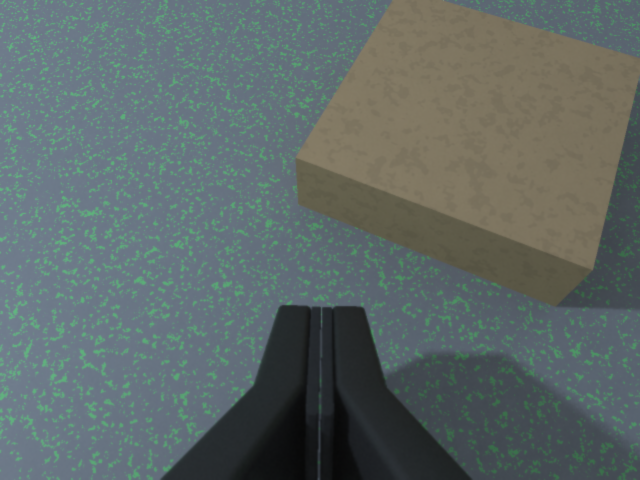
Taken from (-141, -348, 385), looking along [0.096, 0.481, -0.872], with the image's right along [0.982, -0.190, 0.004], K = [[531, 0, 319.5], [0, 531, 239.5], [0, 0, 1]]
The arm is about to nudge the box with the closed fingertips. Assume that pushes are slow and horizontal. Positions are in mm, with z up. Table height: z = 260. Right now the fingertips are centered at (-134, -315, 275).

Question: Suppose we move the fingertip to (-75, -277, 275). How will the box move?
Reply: It slides, and turns counterclockwise by about 25° (seen from above).
